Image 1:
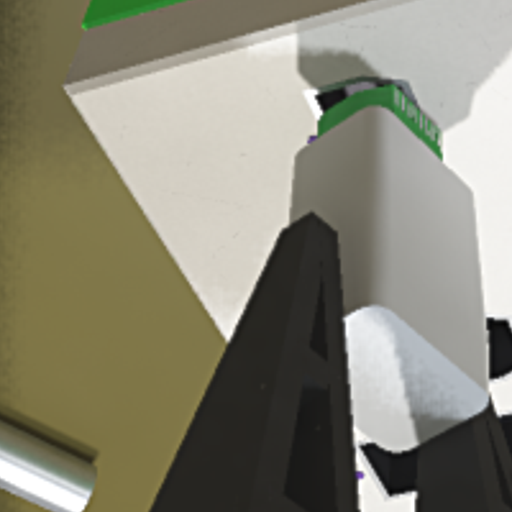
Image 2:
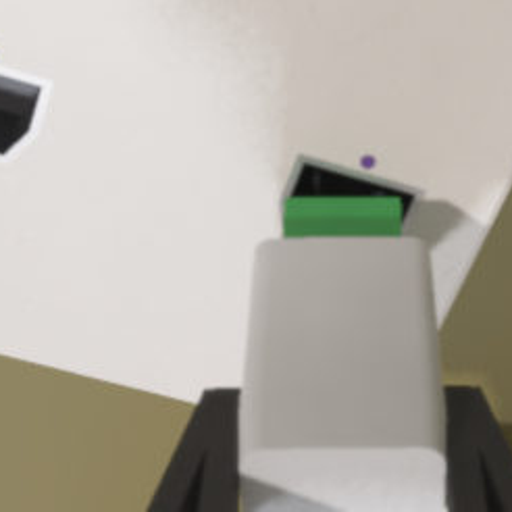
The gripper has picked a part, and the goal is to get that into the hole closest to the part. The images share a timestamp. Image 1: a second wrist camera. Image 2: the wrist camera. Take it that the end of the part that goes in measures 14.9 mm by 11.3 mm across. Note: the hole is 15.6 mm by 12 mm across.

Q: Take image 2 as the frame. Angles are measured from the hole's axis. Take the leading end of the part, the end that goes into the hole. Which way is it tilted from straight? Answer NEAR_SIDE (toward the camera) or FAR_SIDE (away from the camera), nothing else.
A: NEAR_SIDE
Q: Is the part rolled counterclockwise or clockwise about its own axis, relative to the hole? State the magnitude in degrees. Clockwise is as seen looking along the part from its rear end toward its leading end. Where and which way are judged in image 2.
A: Counterclockwise, 19°
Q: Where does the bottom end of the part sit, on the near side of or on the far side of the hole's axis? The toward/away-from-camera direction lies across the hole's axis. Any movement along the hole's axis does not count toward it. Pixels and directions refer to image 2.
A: Far side
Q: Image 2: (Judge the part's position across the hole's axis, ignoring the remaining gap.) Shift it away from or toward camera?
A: Toward
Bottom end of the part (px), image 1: [385, 127]
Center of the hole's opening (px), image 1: [374, 125]
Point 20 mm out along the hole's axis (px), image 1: [368, 232]
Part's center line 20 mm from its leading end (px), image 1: [385, 232]
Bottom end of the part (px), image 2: [342, 230]
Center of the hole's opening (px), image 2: [345, 213]
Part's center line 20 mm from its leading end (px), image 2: [342, 340]
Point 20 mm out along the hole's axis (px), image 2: [344, 315]
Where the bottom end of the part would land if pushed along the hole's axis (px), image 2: [342, 224]
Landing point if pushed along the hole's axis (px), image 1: [385, 120]
